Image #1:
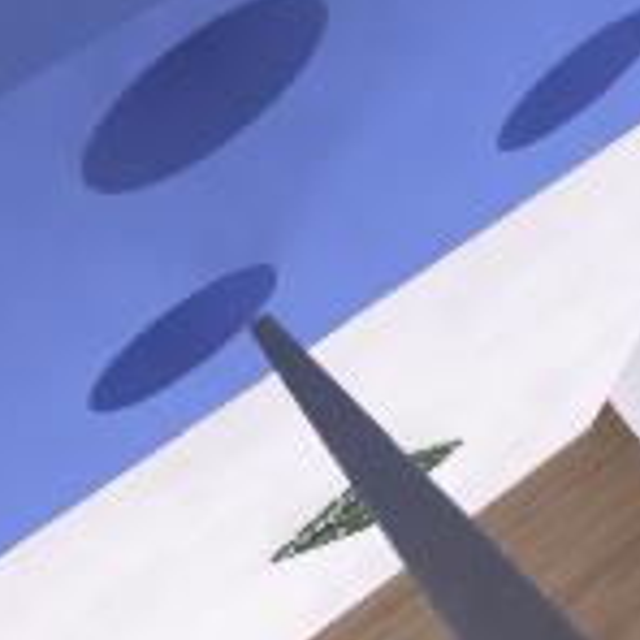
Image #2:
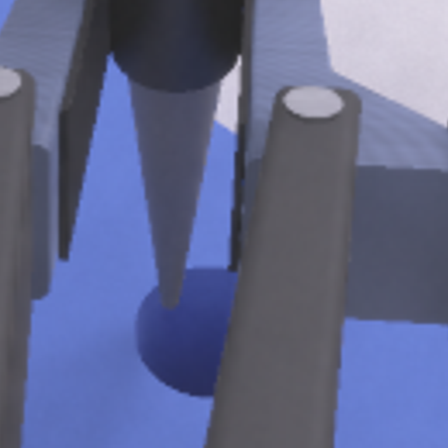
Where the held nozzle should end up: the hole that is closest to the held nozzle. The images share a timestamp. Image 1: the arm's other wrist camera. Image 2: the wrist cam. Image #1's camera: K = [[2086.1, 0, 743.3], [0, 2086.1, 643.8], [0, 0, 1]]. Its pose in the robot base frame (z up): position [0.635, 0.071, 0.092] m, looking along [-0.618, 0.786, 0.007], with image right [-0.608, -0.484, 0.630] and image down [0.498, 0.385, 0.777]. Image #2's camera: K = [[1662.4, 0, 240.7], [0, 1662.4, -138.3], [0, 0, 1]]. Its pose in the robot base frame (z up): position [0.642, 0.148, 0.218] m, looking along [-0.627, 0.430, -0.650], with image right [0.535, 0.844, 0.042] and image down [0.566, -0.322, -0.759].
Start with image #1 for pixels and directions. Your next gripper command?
Move the held nozzle 5 mm left. Then push it straight in.
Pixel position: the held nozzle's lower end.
[257, 320]
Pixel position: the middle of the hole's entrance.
[184, 339]
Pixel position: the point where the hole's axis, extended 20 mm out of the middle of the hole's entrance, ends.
[345, 537]
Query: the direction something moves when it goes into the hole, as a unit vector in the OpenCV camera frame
[-0.63, -0.78, -0.01]
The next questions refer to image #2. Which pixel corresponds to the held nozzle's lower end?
[169, 301]
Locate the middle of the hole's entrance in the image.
[210, 329]
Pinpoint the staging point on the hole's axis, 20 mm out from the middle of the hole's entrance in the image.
[215, 226]
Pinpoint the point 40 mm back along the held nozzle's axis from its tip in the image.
[175, 74]
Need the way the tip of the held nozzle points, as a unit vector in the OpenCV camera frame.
[-0.04, 0.76, 0.65]
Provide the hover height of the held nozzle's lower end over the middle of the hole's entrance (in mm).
2 mm
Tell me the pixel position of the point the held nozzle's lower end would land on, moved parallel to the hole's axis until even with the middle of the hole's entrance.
[169, 313]
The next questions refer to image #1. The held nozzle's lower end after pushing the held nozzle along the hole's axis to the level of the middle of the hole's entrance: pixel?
[239, 297]
